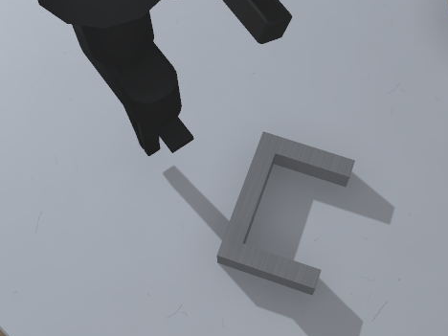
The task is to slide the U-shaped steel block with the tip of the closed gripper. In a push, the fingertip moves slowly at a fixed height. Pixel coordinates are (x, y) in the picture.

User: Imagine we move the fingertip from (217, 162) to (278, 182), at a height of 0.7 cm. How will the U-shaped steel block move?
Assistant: It slides, and turns clockwise by about 20° (seen from above).
